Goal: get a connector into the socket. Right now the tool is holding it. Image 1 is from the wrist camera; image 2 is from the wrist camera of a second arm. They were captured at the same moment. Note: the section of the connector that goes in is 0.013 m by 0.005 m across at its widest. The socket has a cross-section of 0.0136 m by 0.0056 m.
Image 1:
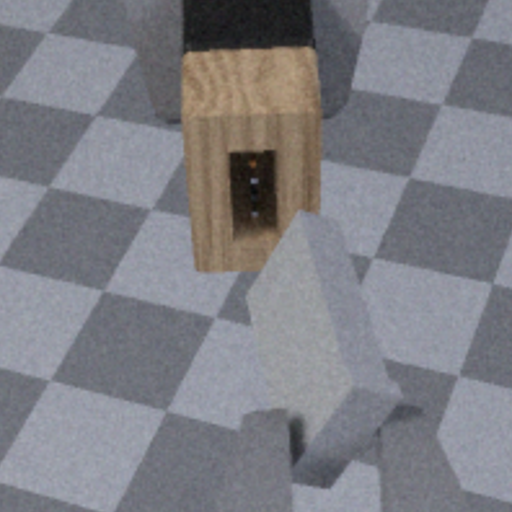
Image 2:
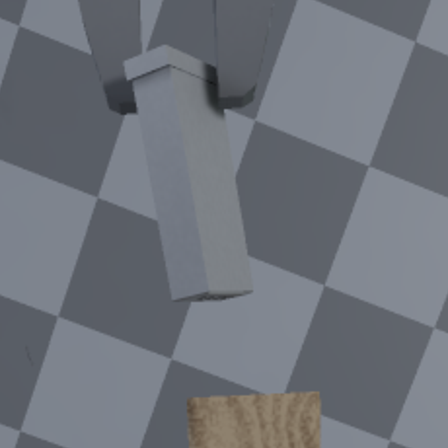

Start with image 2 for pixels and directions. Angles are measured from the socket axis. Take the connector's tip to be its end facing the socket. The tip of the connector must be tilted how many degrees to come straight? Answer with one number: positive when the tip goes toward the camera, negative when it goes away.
+2°
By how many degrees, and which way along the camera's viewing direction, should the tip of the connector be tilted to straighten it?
2° toward the camera
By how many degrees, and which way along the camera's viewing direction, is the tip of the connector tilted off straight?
2° away from the camera
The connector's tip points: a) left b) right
b
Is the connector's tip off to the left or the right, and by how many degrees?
The right, 8°
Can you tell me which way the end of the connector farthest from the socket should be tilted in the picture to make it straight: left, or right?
Right
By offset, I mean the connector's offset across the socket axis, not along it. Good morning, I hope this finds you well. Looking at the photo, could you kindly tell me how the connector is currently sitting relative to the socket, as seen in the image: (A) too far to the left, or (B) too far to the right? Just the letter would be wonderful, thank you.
A
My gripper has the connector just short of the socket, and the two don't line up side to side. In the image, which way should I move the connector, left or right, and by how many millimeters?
Right, 3.6 mm
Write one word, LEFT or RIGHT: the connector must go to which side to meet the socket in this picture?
RIGHT
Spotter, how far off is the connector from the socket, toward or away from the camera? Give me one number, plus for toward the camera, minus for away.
+2.0 mm
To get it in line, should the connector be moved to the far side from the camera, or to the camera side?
To the far side from the camera, 2.0 mm.
